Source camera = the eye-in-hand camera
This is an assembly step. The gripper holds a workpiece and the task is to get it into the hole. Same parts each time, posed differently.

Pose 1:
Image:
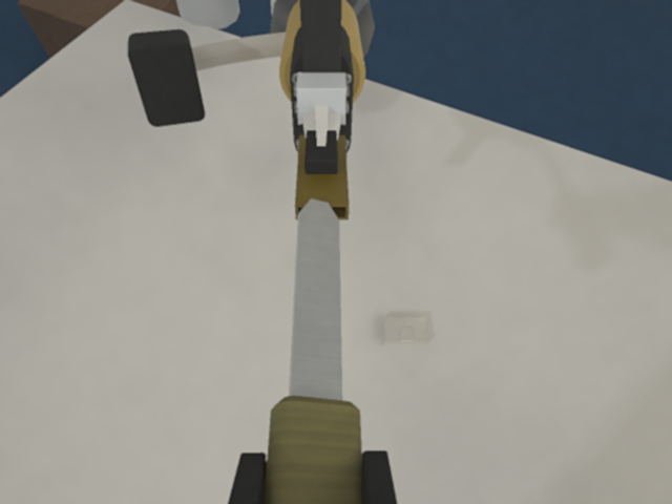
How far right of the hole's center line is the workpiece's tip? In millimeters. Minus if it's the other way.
-1.2
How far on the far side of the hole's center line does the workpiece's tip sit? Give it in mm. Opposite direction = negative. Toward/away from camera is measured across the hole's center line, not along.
-5.6
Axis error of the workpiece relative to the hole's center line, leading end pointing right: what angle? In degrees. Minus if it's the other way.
0
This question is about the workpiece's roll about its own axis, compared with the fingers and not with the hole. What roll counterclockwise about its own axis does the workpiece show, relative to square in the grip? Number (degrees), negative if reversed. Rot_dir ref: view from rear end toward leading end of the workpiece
-19
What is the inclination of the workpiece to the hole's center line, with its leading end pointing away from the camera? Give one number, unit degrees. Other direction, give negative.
-7
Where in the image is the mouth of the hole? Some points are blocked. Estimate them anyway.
(322, 212)
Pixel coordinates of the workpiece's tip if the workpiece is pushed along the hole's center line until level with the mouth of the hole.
(319, 201)

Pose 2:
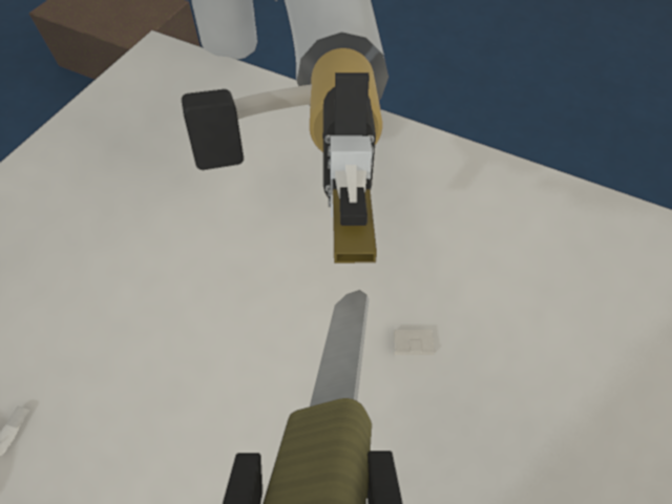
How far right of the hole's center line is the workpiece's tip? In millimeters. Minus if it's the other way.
-1.7
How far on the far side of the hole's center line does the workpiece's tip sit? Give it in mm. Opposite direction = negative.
-2.3
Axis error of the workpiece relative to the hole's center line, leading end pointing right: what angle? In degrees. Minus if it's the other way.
+7
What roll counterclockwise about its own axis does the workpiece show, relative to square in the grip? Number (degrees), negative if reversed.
+25
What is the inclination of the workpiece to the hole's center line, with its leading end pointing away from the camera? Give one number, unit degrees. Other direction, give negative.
+24
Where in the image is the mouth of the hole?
(355, 257)
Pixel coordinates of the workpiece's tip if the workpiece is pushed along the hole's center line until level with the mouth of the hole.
(351, 254)

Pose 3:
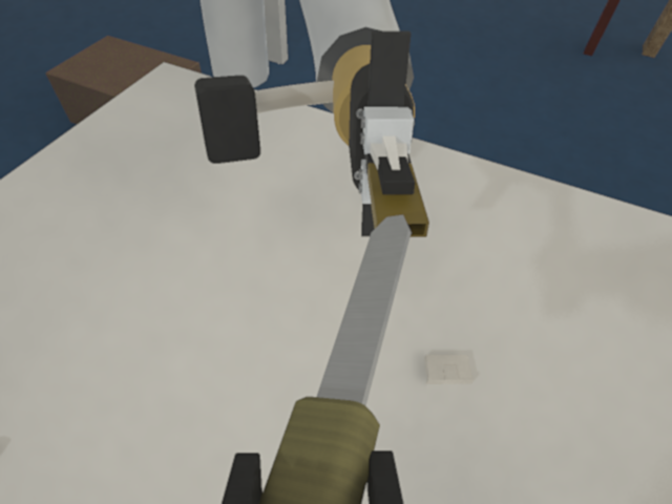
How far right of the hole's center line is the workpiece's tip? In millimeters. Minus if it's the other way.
-1.6
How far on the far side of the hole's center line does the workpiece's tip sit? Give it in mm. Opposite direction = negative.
-8.9
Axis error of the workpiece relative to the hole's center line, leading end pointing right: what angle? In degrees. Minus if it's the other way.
+20
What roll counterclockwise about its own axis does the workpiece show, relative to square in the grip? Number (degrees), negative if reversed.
+29
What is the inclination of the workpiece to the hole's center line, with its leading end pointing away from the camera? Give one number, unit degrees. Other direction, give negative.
-6
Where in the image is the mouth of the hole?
(402, 229)
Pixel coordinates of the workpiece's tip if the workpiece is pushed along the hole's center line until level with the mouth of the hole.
(394, 212)

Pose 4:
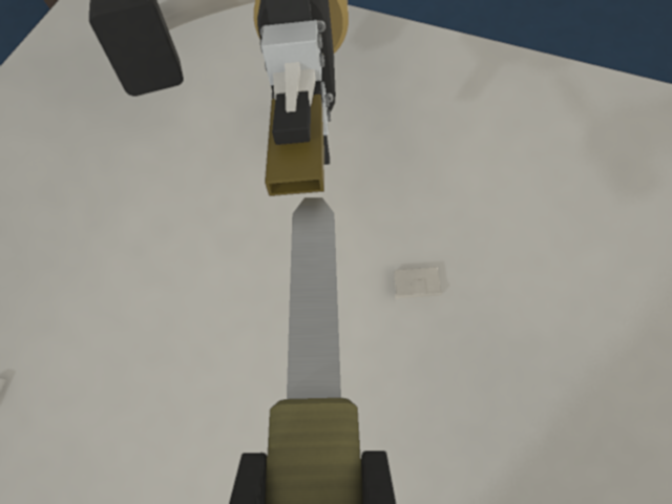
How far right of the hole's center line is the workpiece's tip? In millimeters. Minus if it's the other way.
+6.6
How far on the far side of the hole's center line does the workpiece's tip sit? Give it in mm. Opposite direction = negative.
+5.8
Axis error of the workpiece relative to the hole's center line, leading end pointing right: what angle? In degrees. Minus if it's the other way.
0
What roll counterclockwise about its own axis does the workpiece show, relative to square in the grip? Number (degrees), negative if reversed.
0
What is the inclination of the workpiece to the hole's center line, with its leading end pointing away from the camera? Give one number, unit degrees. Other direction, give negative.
0
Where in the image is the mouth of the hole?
(294, 186)
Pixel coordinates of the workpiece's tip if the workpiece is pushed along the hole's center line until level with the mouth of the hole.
(313, 198)

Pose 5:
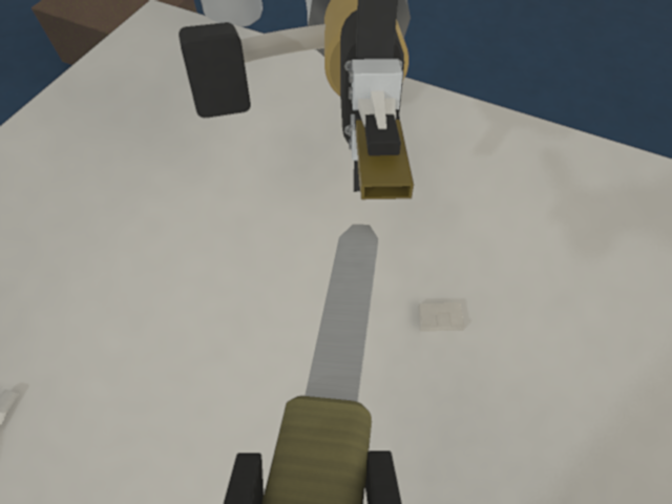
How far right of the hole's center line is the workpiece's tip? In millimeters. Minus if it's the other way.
-11.4
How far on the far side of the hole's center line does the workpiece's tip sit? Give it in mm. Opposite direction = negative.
+6.1
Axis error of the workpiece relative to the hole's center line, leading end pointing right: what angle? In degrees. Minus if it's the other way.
+10
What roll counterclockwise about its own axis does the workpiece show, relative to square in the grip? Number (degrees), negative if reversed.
+7
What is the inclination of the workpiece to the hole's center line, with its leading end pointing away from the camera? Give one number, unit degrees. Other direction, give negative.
+3
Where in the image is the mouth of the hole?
(387, 191)
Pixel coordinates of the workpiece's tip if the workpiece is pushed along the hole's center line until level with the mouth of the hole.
(359, 206)

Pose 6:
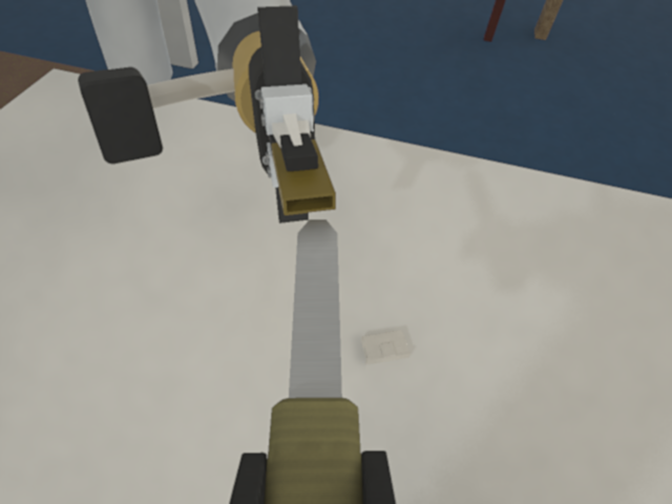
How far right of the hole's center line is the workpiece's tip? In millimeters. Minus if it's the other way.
+1.1
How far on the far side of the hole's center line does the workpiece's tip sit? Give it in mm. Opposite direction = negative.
+6.6
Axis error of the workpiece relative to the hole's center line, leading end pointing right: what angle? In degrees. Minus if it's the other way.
+12
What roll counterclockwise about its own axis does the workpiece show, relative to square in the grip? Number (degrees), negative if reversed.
0
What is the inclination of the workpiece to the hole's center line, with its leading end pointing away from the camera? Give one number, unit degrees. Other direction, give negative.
-6
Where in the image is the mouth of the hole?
(310, 204)
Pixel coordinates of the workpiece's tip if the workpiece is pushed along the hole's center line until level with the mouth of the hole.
(316, 216)

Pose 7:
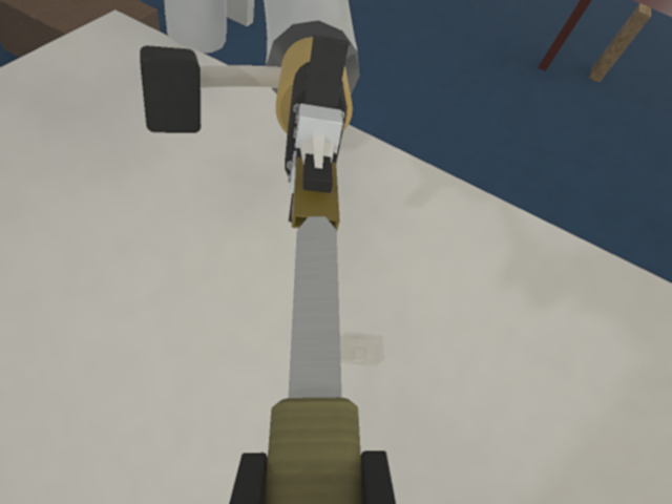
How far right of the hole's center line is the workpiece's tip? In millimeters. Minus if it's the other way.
+0.6
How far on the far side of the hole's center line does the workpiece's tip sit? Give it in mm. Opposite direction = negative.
-15.7
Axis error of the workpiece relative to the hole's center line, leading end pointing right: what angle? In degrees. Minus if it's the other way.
0
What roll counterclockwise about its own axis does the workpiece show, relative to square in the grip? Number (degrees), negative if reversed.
0
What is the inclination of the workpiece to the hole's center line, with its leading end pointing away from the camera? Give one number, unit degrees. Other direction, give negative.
-5
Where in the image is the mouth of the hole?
(315, 223)
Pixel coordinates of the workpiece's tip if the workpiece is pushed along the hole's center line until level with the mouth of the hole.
(316, 194)

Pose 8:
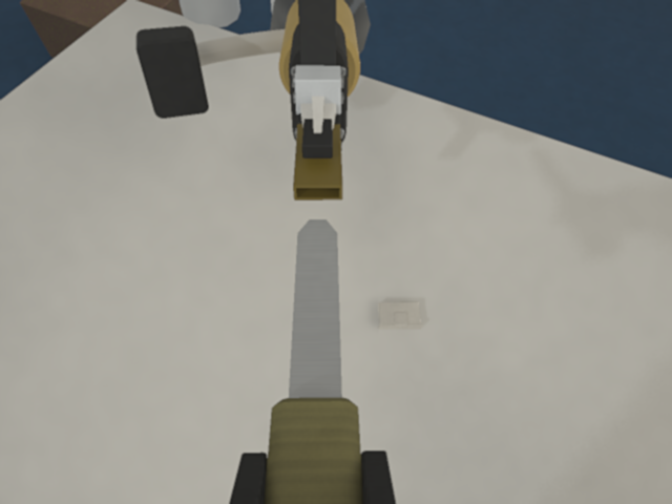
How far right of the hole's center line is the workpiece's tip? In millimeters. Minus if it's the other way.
0.0
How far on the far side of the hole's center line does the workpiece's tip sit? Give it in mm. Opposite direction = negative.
0.0
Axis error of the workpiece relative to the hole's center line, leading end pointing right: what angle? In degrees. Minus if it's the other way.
0
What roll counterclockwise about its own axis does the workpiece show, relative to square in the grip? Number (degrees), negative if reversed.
0
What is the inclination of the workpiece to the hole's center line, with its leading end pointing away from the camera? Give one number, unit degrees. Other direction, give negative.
0
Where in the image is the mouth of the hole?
(318, 193)
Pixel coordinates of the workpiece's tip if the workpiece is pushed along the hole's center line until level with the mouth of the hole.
(318, 193)
